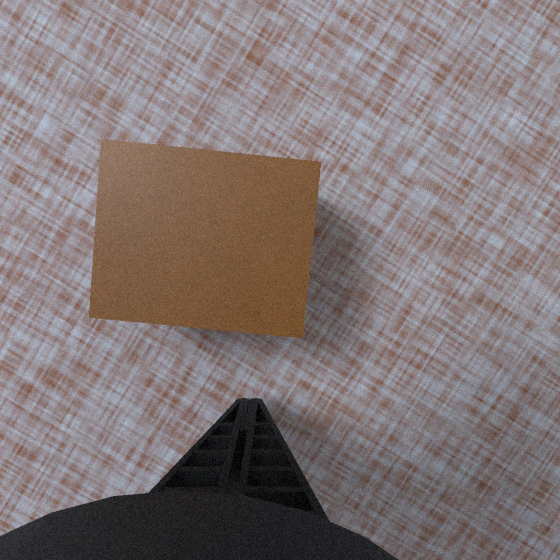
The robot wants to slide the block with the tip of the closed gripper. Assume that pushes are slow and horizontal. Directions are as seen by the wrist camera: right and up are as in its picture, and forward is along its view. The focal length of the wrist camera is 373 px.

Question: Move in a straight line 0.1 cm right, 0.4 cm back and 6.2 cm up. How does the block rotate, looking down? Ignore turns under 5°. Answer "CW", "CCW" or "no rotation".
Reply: CCW

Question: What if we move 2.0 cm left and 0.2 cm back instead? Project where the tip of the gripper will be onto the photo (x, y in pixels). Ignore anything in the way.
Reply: [196, 423]
